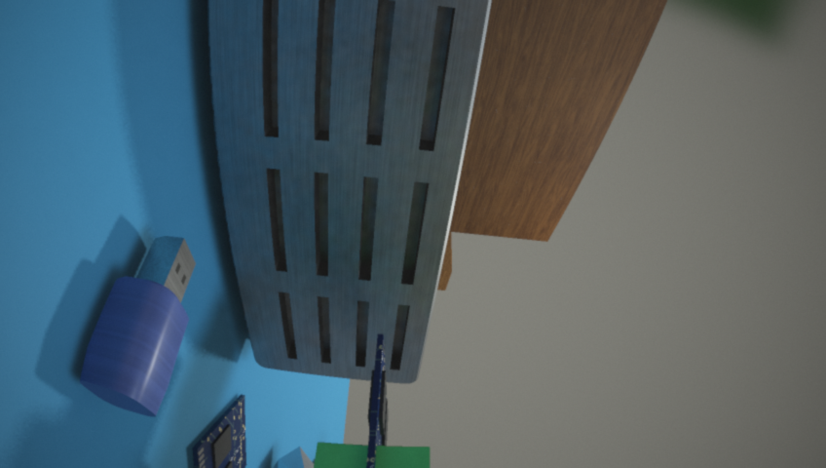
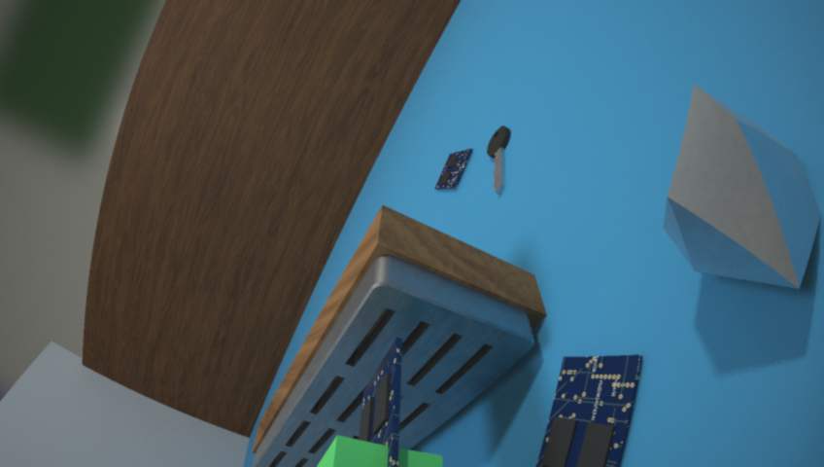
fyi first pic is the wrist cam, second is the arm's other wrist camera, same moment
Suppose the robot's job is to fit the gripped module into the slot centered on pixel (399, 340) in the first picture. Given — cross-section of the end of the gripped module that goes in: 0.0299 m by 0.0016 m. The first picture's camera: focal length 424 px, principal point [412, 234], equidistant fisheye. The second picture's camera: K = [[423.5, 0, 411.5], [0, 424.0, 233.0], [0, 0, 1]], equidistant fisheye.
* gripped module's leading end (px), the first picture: [382, 366]
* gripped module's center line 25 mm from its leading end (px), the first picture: [377, 440]
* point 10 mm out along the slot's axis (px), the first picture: [397, 365]
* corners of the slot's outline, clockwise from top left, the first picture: [398, 304], [410, 305], [399, 370], [389, 369]
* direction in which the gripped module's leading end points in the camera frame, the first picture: [0.01, -0.58, 0.81]
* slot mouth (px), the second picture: [368, 339]
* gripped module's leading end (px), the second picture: [381, 366]
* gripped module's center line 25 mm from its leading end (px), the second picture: [376, 440]
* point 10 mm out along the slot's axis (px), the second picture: [365, 365]
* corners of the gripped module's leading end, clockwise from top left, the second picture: [396, 336], [402, 338], [368, 391], [363, 390]
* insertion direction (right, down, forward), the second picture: [0.01, -0.58, 0.81]
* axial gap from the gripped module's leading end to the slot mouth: 1.0 cm
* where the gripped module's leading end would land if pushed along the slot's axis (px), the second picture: [383, 342]
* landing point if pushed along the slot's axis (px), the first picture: [384, 341]

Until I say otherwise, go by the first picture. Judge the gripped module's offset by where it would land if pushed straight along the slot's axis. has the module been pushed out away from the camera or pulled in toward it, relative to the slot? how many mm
pushed out away from the camera, 1 mm

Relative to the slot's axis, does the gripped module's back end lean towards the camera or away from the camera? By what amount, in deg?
0°

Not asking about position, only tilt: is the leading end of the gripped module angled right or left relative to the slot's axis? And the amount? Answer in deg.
0°

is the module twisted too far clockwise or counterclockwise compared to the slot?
counterclockwise

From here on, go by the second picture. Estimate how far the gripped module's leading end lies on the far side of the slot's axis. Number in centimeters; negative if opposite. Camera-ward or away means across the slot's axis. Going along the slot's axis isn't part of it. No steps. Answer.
0.0
